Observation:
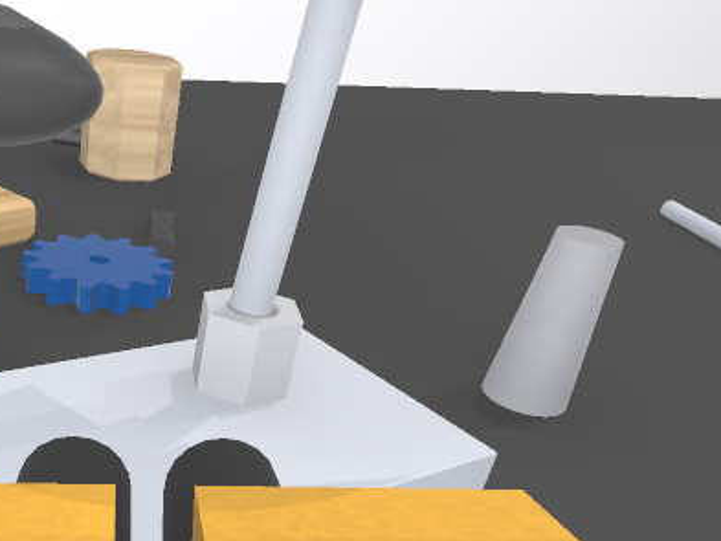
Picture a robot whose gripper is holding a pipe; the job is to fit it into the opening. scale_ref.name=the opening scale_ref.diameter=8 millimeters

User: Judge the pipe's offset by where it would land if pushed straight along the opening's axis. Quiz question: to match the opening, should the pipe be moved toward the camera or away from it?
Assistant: Away from it

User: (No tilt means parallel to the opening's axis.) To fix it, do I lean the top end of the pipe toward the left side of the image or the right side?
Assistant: Left side

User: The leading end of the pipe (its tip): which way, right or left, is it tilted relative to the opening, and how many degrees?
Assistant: Left, 4.6°
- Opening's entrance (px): [252, 306]
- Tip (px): [250, 306]
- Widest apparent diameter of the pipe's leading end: 43 px
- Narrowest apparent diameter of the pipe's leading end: 15 px
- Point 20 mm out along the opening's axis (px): [277, 176]
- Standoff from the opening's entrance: 0.5 mm
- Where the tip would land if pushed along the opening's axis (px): [249, 309]
